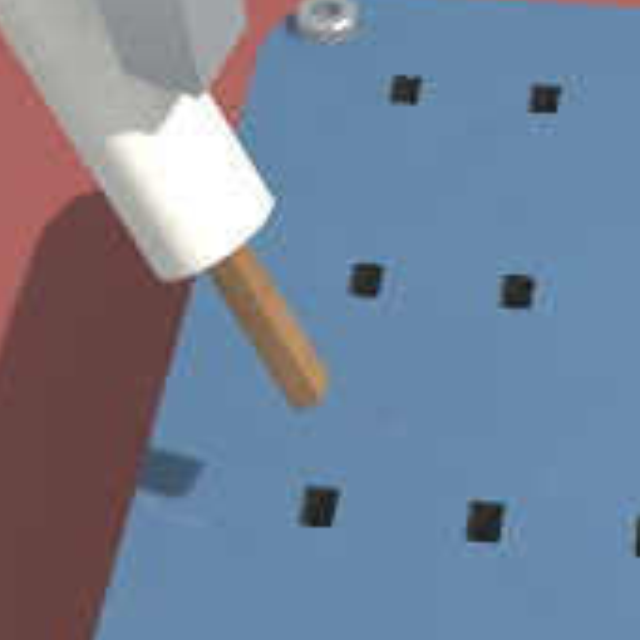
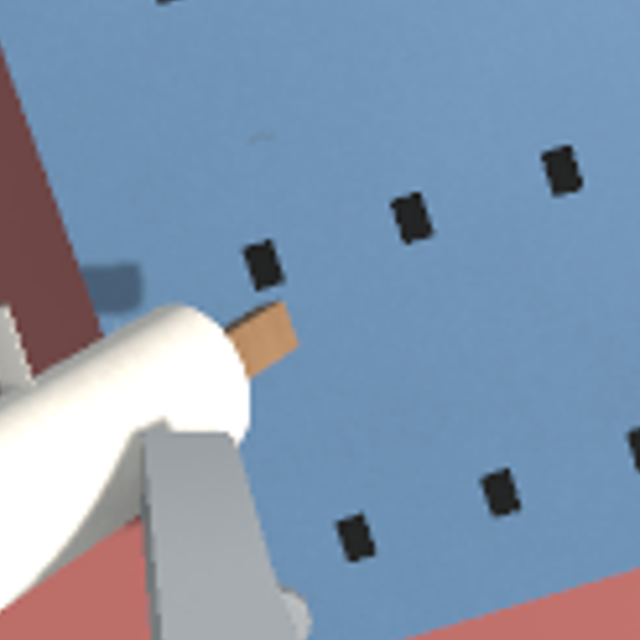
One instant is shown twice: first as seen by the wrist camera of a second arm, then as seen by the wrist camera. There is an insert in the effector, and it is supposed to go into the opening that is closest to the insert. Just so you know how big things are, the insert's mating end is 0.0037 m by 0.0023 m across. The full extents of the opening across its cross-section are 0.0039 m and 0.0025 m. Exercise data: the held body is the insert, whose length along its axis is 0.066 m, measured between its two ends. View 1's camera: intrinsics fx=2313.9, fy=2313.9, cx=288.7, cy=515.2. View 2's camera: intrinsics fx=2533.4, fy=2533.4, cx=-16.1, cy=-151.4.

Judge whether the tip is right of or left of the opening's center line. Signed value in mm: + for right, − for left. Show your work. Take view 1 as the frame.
Tip at [312, 394], opening at [318, 506]
Gap along the axis ≈ 11.5 mm
Pushed straight in, it lands at [318, 505]
Its miss has a component of 0.9 px left
Scale that way ≈ 13.66 px/mm
Offset = 0.9 / 13.66 = 0.1 mm
Answer: -0.1

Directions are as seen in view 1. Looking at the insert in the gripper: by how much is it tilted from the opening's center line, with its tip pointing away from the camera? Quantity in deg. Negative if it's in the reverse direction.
-21

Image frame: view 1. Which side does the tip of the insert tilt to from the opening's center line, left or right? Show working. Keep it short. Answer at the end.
Tip at [312, 394]
30 mm back along its center line: [82, 23]
If it were straight, that would be at [295, 38]
The difference has a component of 218.9 px left
At about 16.06 px/mm, that's 218.9 / 16.06 = 13.6 mm
Its rear end leans asin(13.6 / 30) = 27° that way, so its tip points right
Answer: Right

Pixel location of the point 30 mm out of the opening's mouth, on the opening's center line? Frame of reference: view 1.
[303, 188]

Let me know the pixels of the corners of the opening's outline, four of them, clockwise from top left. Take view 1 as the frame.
[306, 485], [339, 488], [332, 528], [297, 525]

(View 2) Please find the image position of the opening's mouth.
[263, 265]

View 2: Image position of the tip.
[279, 325]

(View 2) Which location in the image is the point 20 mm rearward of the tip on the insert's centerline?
[142, 411]

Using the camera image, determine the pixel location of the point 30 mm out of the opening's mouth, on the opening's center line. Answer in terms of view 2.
[311, 441]

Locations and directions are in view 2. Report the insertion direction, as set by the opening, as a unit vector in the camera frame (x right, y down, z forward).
[0.00, -0.23, 0.97]

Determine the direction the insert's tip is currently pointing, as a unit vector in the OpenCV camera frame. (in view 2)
[0.56, -0.13, 0.82]

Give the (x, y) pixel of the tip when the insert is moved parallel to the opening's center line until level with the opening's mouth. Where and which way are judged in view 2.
[262, 264]

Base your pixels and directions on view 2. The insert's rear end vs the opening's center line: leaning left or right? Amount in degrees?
31° left

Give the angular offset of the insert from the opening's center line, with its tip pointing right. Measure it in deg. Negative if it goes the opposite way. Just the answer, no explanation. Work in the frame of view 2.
31
